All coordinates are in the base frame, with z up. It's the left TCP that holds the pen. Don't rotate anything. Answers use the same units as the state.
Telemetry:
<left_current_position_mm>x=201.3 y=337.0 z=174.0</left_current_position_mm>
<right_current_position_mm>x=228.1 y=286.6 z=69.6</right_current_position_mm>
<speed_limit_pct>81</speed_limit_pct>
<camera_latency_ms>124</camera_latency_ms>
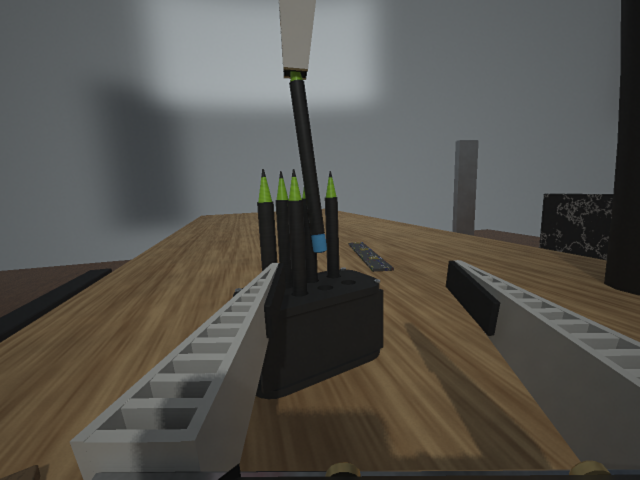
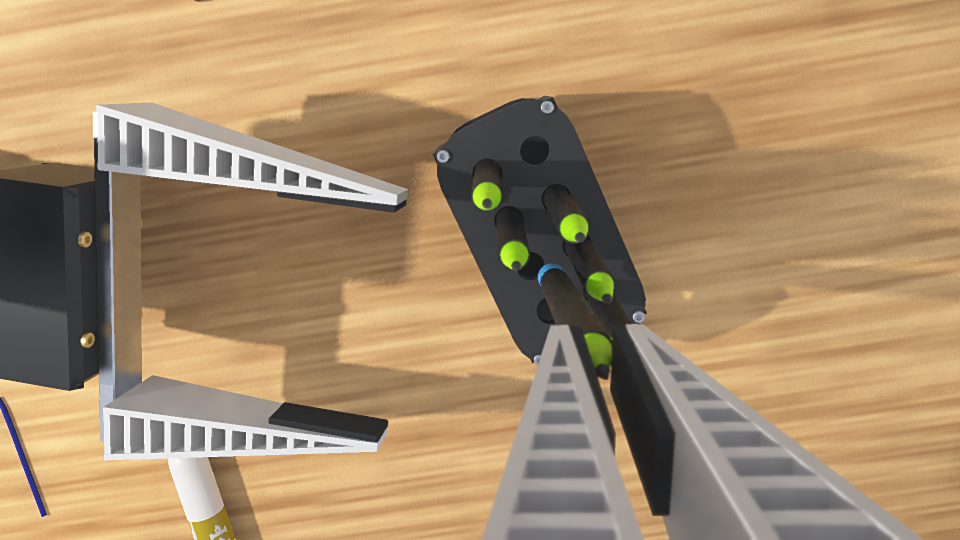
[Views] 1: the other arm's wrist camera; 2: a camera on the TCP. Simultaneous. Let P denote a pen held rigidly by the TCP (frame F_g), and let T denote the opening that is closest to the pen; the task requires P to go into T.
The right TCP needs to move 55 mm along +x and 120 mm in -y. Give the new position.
x=283.1 y=166.6 z=69.6
